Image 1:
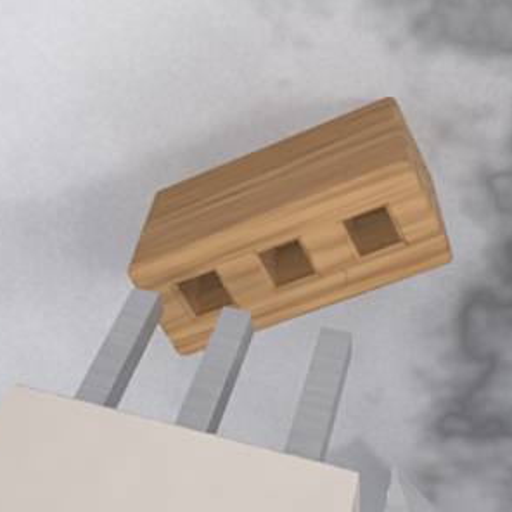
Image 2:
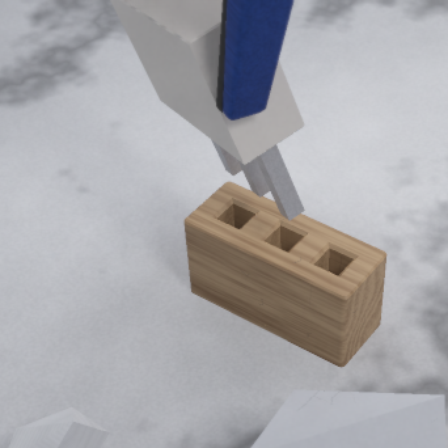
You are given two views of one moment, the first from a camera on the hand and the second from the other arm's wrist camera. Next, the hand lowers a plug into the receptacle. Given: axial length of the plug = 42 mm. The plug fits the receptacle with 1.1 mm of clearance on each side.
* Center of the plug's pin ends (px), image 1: (239, 318)
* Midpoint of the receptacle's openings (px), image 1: (286, 266)
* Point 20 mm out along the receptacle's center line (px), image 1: (279, 375)
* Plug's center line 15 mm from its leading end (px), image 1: (194, 430)
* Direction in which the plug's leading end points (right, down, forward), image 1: [0.31, -0.59, 0.75]
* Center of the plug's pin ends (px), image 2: (263, 189)
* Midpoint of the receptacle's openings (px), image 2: (284, 236)
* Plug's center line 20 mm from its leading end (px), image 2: (225, 105)
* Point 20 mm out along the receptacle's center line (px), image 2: (283, 156)
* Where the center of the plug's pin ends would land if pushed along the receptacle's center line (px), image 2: (264, 223)
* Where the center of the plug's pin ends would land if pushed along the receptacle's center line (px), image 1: (245, 275)
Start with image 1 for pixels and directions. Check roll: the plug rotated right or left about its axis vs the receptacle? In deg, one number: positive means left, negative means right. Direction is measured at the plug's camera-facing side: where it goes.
-24
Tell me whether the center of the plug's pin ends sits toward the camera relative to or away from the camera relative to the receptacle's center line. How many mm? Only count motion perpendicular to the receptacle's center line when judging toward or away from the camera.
2 mm away
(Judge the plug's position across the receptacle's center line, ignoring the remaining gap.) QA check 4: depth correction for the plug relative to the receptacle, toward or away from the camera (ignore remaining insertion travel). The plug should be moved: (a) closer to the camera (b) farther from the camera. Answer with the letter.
a
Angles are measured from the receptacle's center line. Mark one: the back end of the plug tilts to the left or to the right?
left
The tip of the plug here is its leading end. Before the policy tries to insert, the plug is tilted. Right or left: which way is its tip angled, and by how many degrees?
Right, 12 degrees
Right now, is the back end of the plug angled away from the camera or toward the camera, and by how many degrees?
Away from the camera, 16 degrees
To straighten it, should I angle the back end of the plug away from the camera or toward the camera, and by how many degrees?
Toward the camera, 16 degrees
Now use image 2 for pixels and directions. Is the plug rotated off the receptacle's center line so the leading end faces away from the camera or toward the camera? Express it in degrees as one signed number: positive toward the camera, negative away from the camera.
5
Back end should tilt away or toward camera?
toward
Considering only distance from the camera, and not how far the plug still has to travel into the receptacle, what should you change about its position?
Move it closer to the camera
